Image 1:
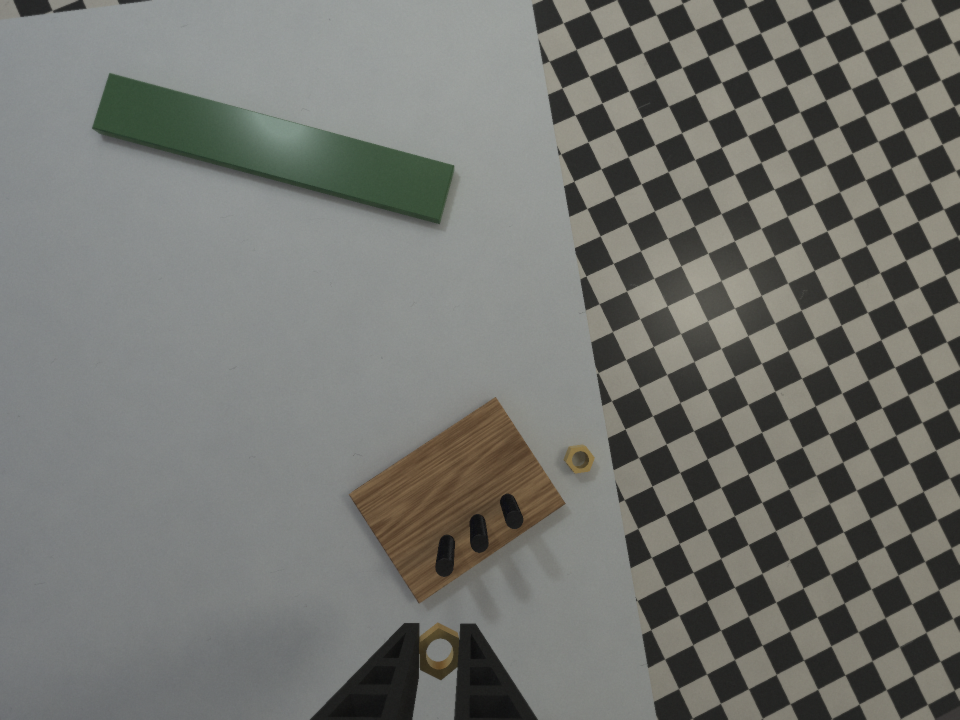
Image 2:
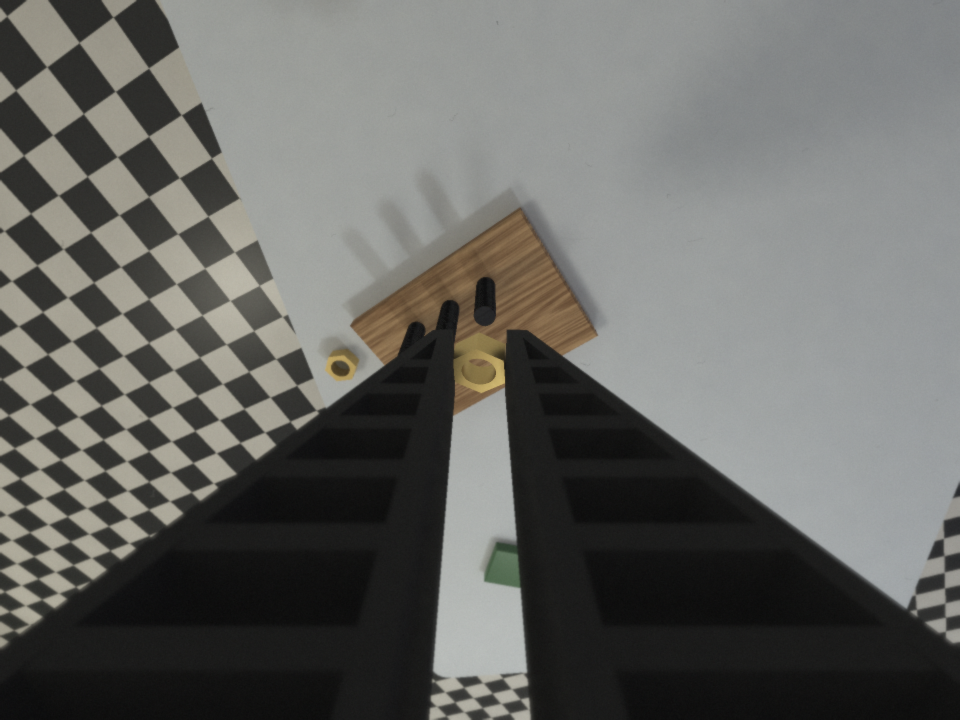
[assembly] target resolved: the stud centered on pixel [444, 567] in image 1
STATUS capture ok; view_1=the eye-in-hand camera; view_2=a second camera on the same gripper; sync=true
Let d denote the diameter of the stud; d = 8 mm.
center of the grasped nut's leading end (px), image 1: [438, 646]
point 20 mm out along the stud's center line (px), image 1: [442, 588]
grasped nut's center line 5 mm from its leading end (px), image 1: [439, 652]
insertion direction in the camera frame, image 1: [-0.03, 0.05, 1.00]
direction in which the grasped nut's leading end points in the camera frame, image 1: [-0.13, 0.25, 0.96]
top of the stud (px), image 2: [484, 316]
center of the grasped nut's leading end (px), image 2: [481, 354]
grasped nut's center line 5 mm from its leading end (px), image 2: [479, 367]
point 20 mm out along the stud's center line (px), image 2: [483, 341]
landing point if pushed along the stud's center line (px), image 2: [484, 293]
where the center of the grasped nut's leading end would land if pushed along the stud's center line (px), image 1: [444, 588]

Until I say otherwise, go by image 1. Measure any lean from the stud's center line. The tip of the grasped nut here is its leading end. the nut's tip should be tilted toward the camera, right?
yes

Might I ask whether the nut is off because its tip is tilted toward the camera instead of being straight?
No

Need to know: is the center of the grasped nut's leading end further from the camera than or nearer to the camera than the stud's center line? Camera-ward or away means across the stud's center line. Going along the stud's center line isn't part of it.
further
